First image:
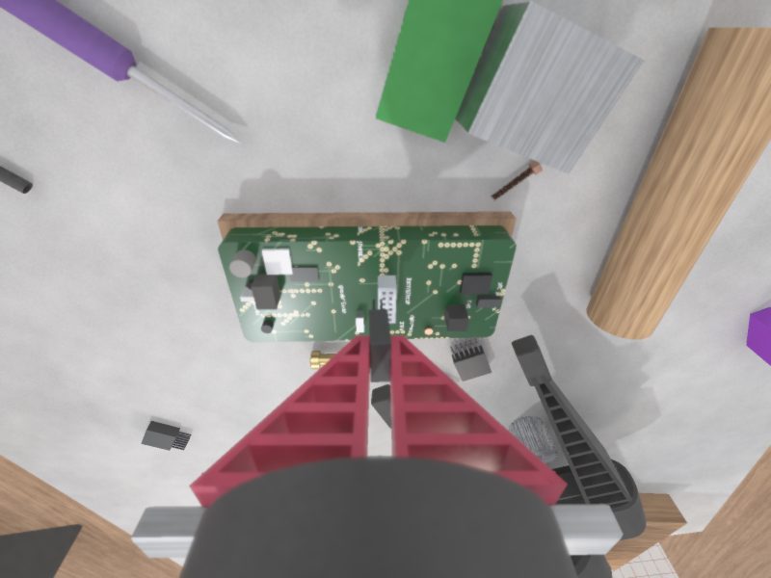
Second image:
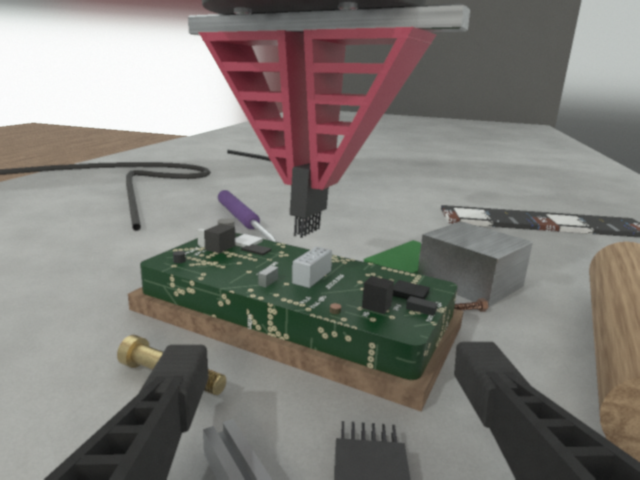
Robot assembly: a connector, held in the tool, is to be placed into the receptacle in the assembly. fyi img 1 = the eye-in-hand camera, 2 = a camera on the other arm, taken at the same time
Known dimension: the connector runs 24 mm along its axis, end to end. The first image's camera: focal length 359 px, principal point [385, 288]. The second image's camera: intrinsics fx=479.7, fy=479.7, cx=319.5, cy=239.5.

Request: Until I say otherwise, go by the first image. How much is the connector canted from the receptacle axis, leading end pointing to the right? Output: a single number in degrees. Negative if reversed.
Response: -1
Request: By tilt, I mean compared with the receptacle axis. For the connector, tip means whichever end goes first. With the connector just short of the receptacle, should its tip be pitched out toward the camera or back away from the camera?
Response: Out toward the camera
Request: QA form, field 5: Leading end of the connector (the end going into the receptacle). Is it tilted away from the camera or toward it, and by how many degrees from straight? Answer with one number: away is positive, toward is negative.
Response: 2°
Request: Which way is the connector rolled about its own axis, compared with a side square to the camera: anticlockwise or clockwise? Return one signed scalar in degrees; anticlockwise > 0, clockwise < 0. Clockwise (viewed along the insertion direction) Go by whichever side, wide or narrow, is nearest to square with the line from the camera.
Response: -3
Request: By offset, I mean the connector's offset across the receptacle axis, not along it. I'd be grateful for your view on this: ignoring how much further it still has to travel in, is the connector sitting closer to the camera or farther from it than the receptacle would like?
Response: closer
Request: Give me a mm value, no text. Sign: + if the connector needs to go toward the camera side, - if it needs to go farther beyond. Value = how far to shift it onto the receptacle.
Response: -2.3
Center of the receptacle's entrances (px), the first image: [387, 307]
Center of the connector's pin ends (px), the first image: [377, 314]
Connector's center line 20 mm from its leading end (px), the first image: [380, 355]
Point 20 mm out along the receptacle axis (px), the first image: [390, 345]
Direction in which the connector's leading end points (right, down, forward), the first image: [-0.06, -0.55, 0.83]
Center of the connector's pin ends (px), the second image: [307, 232]
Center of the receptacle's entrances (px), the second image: [313, 254]
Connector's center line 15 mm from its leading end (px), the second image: [310, 190]
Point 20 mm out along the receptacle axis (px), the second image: [315, 199]
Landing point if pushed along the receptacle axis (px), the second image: [306, 250]
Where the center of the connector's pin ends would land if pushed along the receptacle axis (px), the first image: [376, 302]
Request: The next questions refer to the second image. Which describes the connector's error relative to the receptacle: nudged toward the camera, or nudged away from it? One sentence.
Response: It's nudged away from the camera.
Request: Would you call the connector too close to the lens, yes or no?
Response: No
